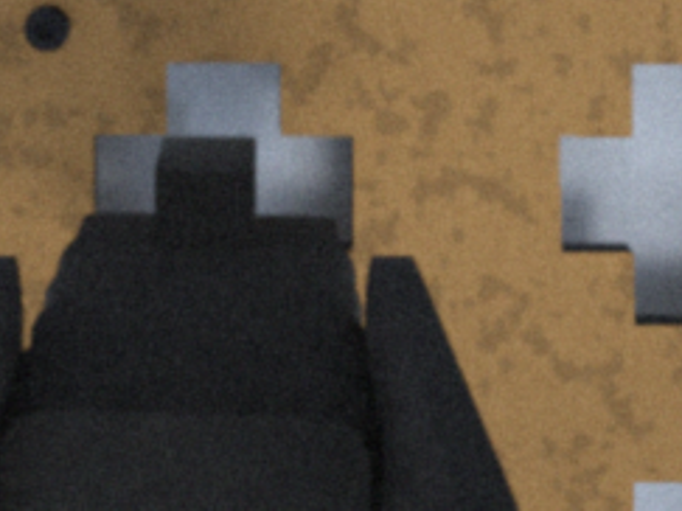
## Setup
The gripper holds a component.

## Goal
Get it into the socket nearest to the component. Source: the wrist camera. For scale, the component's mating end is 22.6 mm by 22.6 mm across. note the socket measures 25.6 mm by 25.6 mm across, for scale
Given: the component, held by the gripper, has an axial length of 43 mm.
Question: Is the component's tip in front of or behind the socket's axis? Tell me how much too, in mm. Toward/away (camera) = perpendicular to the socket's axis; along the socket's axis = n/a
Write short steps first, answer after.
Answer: Tip at [210, 255], socket at [223, 192]
Gap along the axis ≈ 11.9 mm
Pushed straight in, it lands at [211, 210]
Its miss has a component of 18.0 px away from the viewer
Scale that way ≈ 10.18 px/mm
Offset = 18.0 / 10.18 = 1.8 mm
So: 1.8 mm behind
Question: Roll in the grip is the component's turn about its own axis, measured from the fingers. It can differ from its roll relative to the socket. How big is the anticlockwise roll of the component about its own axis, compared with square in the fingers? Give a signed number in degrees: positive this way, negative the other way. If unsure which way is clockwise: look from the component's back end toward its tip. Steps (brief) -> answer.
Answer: Across its tip, its midline runs from [99, 253] to [322, 257]
Square in the fingers, that would run from [99, 253] to [322, 257]
So it's rolled about 0°
So: 0
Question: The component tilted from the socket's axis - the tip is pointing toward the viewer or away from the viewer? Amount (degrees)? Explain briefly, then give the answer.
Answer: If it were straight, the component would be seen about 20° from end-on
It's seen about 19° from end-on
Its back end leans 20 - 19 = 1° toward the viewer, so its tip points away from the viewer
So: 1° away
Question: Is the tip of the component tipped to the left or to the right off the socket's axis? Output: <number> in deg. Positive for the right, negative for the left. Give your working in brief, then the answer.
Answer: Tip at [210, 255]
30 mm back along its center line: [194, 398]
If it were straight, that would be at [208, 413]
The difference has a component of 14.6 px to the left
At about 14.06 px/mm, that's 14.6 / 14.06 = 1.0 mm
Its back end leans asin(1.0 / 30) = 2° that way, so its tip points to the right
So: 2
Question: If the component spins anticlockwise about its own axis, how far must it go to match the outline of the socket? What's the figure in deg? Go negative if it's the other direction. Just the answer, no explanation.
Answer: 0
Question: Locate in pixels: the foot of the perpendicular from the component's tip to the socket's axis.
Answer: [224, 236]
